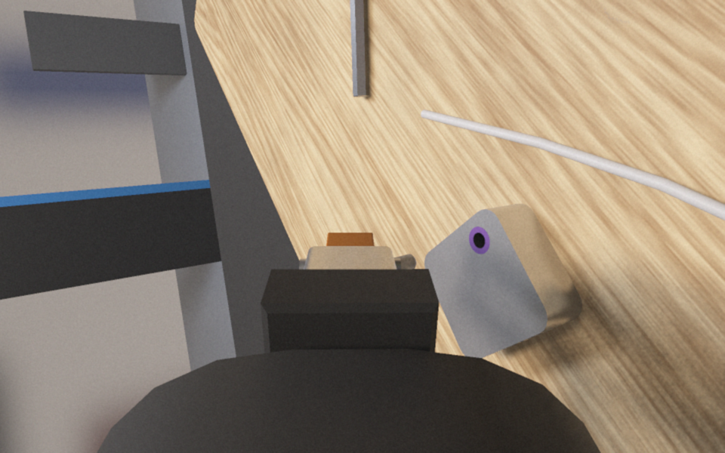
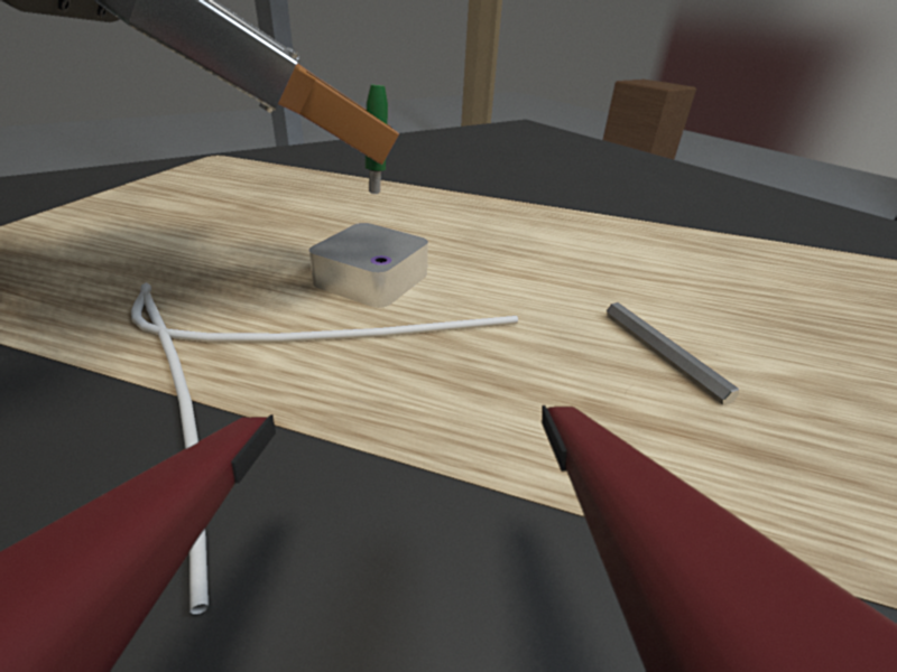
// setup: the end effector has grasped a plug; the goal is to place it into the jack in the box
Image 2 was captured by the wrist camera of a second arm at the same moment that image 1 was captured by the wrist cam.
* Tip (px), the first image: x=413, y=261
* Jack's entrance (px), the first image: x=479, y=240
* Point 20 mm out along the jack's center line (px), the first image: x=439, y=248
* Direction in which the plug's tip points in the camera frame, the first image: [0.88, -0.18, 0.45]
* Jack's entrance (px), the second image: x=381, y=260
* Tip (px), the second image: x=374, y=193
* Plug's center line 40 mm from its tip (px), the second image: x=377, y=96
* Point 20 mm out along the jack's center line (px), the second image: x=379, y=221
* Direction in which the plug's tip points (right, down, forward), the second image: [-0.11, 0.87, 0.49]
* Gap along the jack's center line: 33.2 mm
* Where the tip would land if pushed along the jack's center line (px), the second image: x=376, y=259
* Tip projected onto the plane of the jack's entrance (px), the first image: x=482, y=245
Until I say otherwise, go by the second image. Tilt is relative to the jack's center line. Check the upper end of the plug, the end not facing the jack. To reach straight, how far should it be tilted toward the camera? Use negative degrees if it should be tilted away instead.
5°
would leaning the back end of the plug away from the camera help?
no
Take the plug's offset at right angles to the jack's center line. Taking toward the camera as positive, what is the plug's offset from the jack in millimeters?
-1.3 mm
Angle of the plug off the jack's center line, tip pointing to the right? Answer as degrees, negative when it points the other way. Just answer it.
-4
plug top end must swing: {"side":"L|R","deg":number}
{"side":"L","deg":4}
